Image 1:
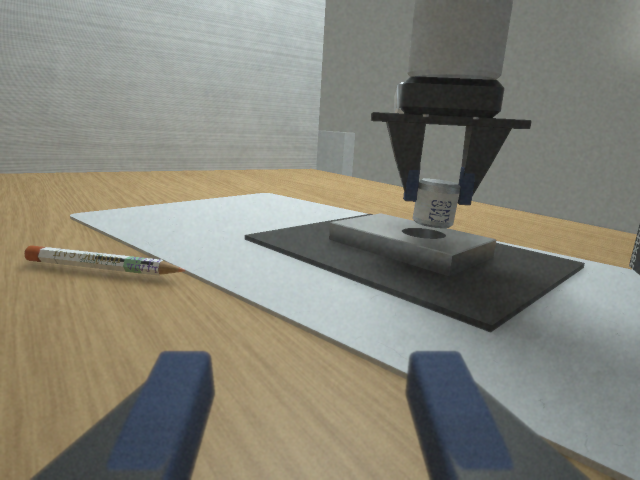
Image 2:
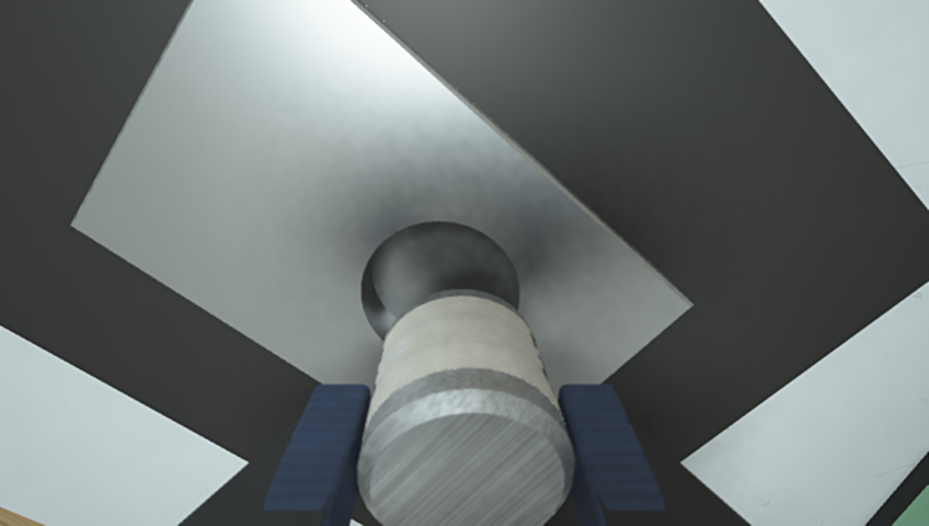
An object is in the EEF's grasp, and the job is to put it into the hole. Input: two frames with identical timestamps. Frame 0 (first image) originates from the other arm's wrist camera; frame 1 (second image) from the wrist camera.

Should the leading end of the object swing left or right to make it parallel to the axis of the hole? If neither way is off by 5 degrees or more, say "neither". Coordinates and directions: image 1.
neither

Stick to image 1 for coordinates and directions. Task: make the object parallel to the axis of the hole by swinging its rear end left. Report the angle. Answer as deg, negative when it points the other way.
2.7

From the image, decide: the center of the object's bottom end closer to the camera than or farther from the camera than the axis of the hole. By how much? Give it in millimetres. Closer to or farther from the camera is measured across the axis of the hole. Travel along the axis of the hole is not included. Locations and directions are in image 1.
closer, 7 mm

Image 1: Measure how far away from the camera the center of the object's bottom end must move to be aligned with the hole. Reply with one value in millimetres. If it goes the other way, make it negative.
7
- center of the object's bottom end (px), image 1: (432, 223)
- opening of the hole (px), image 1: (423, 233)
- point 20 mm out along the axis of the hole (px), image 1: (426, 208)
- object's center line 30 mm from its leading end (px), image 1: (439, 184)
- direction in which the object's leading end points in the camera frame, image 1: [-0.10, 0.96, 0.26]
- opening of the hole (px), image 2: (440, 297)
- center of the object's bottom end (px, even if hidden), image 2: (459, 352)
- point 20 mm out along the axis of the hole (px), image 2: (434, 350)
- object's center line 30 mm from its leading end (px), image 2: (467, 474)
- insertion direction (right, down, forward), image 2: [0.00, -0.39, 0.92]
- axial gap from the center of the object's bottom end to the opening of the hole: 9 mm
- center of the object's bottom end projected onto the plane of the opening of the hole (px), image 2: (459, 327)
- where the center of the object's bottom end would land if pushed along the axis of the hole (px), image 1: (430, 235)
